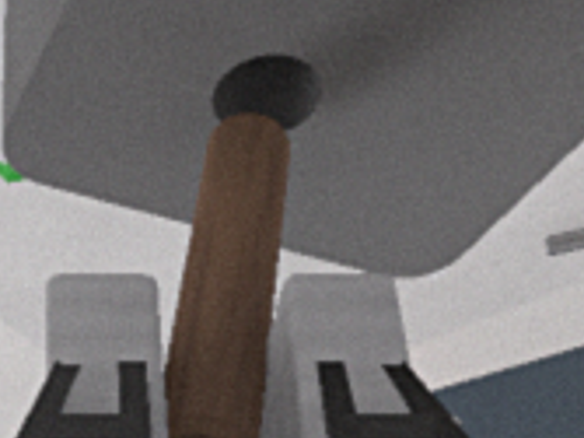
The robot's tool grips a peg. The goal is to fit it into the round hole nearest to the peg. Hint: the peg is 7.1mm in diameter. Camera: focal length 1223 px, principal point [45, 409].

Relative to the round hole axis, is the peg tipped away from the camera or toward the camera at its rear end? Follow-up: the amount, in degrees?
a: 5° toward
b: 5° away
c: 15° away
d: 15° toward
d
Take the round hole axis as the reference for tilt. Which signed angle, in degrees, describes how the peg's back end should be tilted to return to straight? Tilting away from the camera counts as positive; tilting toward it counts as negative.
+15°
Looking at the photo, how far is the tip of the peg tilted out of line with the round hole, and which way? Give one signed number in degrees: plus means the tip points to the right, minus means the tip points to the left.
8°
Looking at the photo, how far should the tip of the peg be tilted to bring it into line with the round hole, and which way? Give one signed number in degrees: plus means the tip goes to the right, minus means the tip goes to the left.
-8°
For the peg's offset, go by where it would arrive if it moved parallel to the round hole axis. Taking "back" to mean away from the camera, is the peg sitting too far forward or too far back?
too far back
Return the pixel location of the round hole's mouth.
[266, 97]
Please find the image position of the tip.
[249, 144]
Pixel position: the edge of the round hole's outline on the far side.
[271, 135]
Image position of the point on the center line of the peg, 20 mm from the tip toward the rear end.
[227, 291]
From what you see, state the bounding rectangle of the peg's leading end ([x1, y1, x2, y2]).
[218, 117, 280, 170]
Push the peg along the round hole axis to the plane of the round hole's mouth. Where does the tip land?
[246, 120]
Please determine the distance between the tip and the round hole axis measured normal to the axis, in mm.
3 mm
